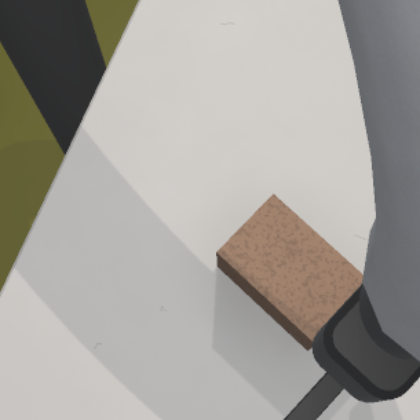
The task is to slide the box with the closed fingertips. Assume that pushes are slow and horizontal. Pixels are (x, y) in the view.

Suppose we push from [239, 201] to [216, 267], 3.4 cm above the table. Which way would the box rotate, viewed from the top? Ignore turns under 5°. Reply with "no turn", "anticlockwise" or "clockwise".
anticlockwise
